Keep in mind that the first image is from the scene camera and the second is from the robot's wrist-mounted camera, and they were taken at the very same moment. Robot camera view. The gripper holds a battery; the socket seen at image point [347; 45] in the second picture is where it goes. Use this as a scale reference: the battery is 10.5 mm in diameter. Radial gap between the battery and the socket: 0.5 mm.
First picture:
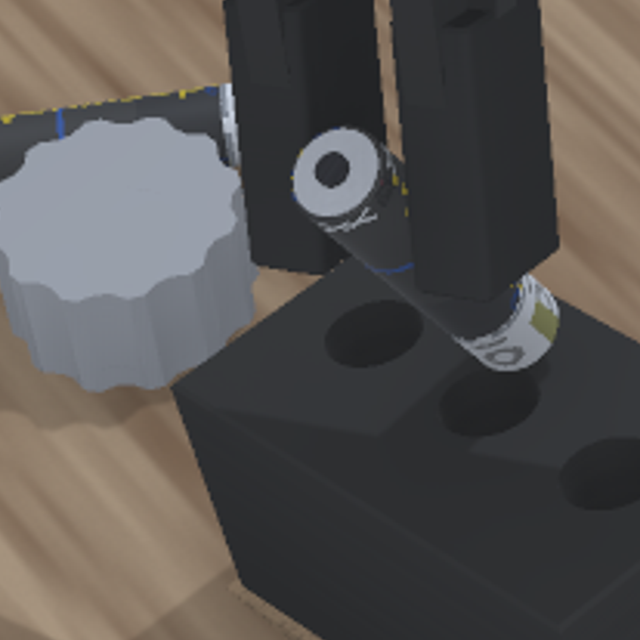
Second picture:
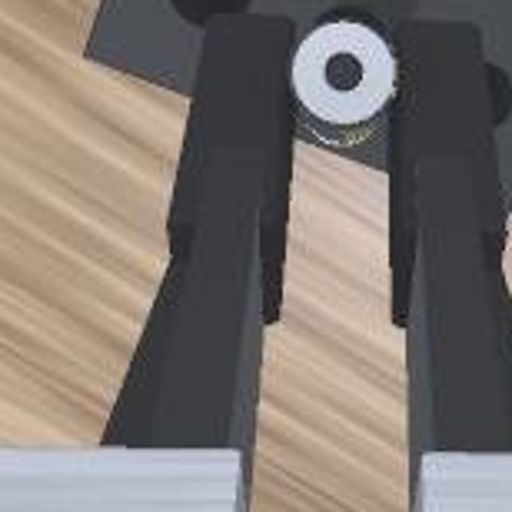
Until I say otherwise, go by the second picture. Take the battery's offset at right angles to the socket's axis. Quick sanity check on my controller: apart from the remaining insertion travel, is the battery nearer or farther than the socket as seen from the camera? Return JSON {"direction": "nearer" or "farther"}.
{"direction": "farther"}

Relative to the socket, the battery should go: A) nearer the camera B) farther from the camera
A

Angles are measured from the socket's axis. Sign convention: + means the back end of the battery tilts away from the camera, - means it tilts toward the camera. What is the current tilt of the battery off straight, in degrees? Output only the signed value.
-28.8

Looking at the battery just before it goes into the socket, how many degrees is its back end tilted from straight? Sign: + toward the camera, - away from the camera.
+28.8°
